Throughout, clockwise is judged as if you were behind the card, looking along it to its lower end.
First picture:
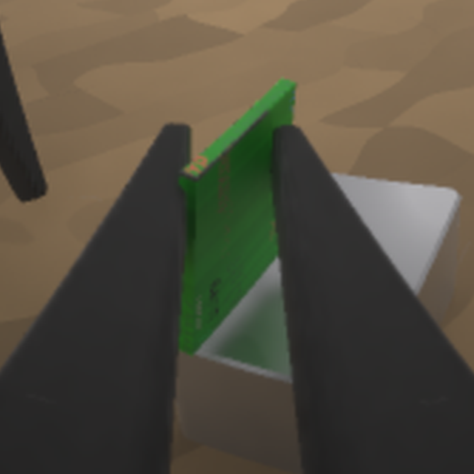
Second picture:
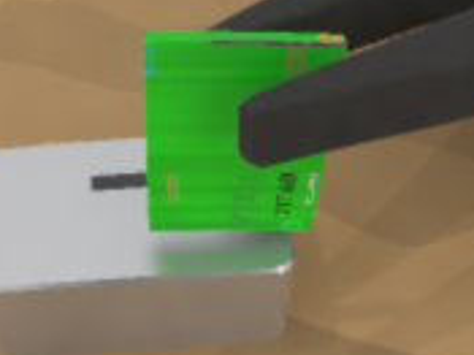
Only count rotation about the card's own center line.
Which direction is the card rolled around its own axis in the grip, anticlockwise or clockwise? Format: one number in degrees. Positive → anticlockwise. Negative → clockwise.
-30
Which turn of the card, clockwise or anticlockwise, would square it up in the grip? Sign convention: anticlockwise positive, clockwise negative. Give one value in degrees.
30
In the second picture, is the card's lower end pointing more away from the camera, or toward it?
away
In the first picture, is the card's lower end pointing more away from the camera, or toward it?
away
